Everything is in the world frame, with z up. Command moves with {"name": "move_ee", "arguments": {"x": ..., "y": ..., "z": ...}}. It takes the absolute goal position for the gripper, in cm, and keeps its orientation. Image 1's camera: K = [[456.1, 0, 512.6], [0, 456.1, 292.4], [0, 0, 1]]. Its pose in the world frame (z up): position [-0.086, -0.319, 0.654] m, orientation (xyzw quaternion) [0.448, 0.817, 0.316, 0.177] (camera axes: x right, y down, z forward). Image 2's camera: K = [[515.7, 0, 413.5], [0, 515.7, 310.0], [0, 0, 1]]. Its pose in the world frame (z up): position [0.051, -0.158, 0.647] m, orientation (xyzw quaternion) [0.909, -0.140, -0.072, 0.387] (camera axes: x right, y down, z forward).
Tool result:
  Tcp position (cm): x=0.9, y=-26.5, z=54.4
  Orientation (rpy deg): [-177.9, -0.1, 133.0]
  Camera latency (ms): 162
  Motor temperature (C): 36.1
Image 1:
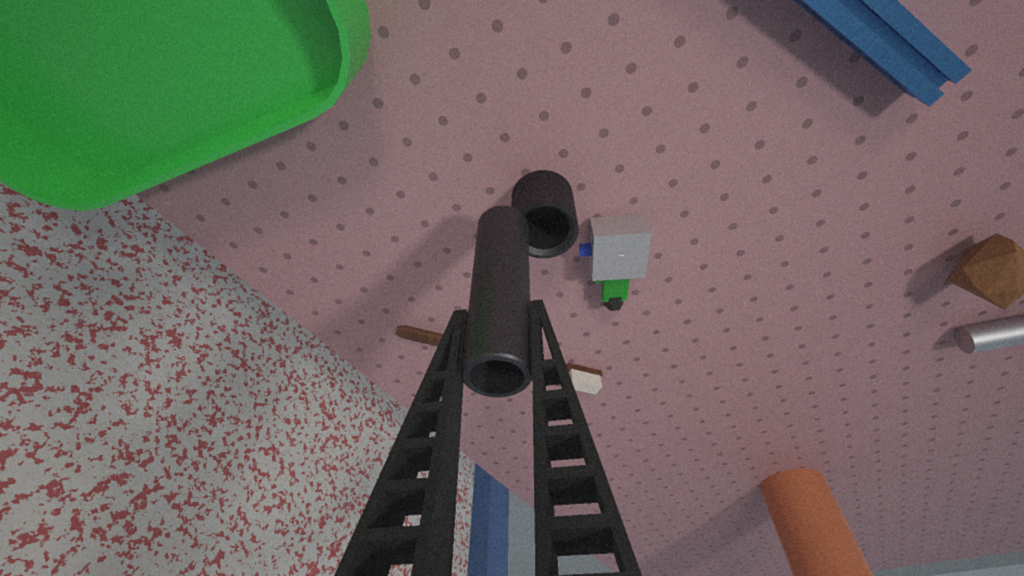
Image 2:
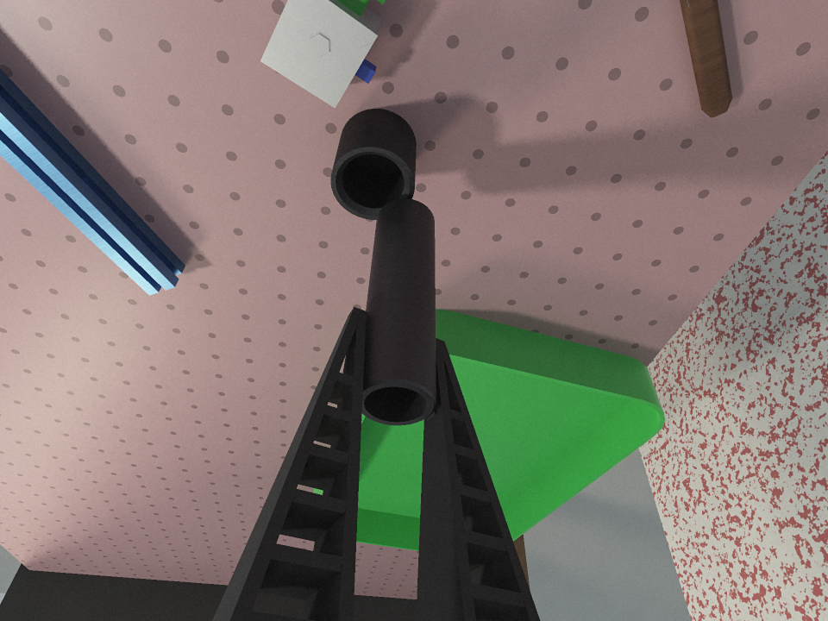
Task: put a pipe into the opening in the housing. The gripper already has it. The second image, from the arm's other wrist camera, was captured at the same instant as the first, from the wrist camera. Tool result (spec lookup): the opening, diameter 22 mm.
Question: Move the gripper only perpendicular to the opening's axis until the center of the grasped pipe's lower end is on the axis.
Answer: {"name": "move_ee", "arguments": {"x": 0.3, "y": -24.8, "z": 54.4}}

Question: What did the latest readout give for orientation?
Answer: [-177.9, -0.1, 133.0]

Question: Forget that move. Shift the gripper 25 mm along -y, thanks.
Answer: {"name": "move_ee", "arguments": {"x": 0.9, "y": -29.0, "z": 54.4}}
